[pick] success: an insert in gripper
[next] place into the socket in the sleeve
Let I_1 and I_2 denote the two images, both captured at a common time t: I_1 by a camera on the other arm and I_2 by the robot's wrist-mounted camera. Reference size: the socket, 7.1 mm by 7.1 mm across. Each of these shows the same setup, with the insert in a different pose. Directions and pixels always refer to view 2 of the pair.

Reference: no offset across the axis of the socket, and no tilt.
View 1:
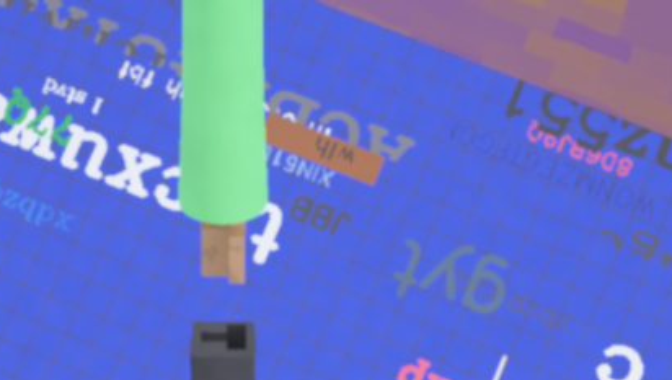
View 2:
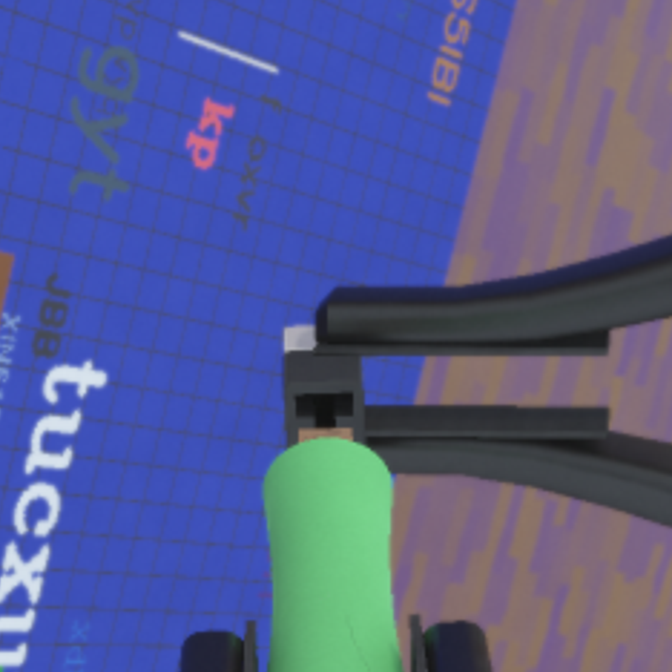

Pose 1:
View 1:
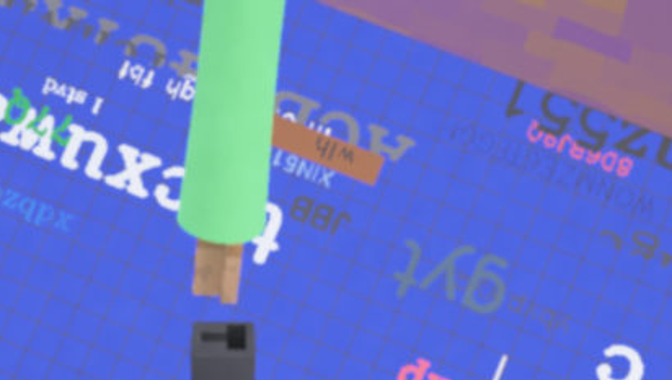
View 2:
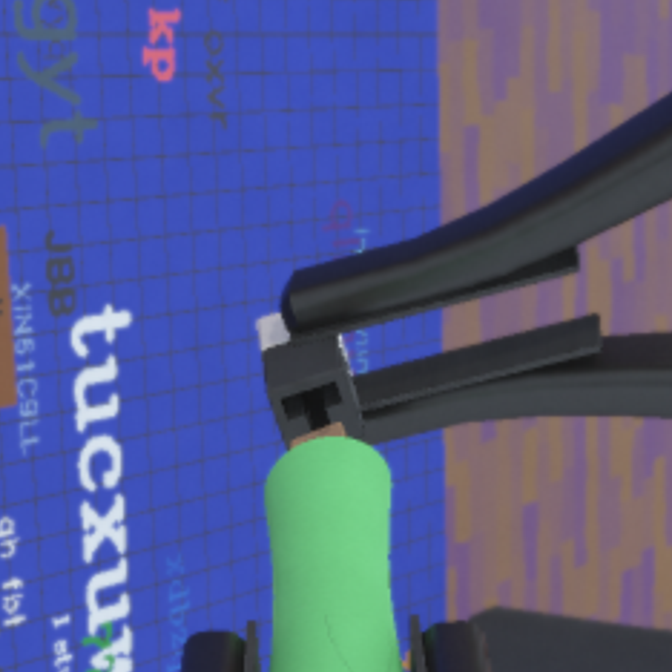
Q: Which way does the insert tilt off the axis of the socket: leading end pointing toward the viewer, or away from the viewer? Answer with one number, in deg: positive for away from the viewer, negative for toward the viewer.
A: 5

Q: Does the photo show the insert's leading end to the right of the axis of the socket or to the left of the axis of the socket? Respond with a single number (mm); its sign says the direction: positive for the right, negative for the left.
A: 0.3

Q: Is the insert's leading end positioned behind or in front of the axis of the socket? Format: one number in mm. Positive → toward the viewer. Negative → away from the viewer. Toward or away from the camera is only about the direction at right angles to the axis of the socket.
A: -1.4

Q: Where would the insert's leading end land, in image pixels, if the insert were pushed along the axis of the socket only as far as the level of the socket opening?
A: [320, 425]

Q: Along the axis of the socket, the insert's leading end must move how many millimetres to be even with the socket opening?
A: 7.8 mm

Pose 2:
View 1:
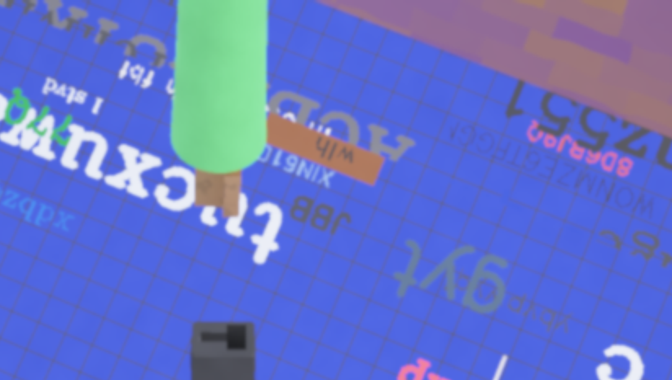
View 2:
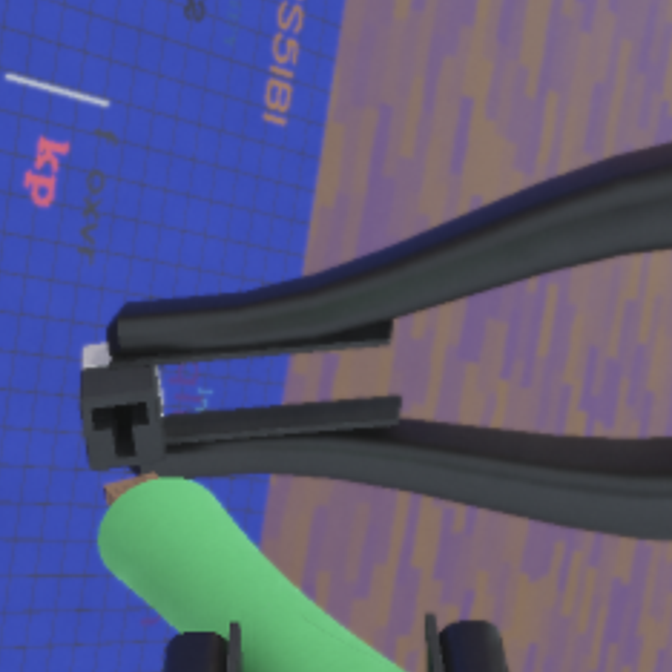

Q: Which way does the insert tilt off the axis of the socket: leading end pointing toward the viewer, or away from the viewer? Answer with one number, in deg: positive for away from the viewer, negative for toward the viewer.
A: 4

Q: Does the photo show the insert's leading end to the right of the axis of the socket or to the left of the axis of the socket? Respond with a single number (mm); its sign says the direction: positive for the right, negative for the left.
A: 1.3

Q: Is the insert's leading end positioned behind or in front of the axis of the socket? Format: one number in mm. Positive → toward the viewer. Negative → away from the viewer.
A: -0.7

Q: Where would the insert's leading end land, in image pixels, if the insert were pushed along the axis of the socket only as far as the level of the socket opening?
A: [132, 436]

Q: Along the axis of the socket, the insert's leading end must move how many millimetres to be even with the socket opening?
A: 23.3 mm
